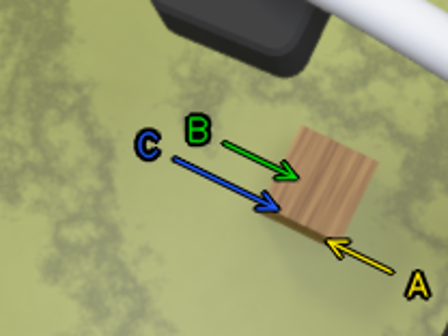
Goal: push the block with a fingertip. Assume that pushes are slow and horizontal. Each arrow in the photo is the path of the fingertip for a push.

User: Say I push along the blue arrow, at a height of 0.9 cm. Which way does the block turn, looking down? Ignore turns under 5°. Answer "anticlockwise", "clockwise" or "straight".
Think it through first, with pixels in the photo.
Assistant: The push goes from (174, 159) to (276, 208).
In the photo, it goes mostly right.
The center of mass is at (317, 187).
The push's line passes below the center of mass.
Pushing right, below the center of mass, turns it counterclockwise.
Answer: anticlockwise
